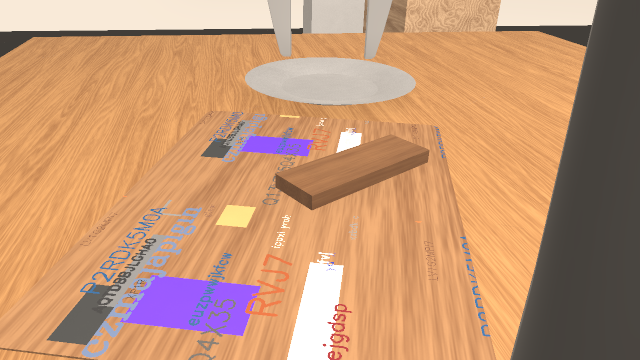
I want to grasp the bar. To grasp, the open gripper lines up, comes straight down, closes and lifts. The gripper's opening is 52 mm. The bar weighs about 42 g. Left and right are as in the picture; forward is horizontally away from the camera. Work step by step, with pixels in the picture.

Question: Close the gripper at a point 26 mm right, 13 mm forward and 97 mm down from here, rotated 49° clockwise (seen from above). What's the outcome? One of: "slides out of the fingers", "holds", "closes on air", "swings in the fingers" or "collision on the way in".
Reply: Open fingertips: [333, 160] and [378, 183]
Their height above the table: 3 mm
Way in: clear.
The fingers overlap it by 9 mm from their tips.
Width at the pads: 44 mm
Once gripped, the pads press on it head-on.
Weight: about 42 g
Center of mass: [356, 167], 2 mm horizontally from the middle of where it's gripped
The pads can hold that.
Answer: holds
